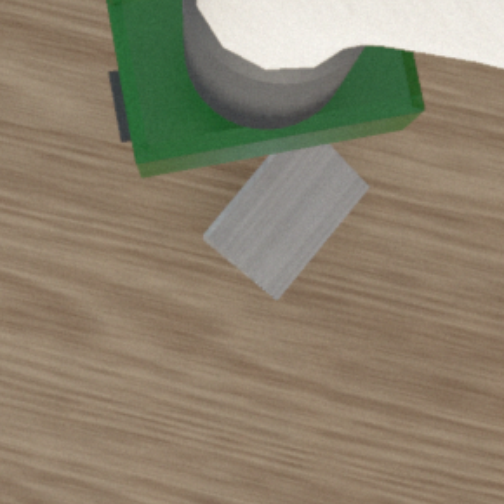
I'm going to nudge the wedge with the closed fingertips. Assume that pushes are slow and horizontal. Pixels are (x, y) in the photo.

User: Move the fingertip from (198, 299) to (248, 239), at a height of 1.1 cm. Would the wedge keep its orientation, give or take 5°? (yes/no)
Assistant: yes
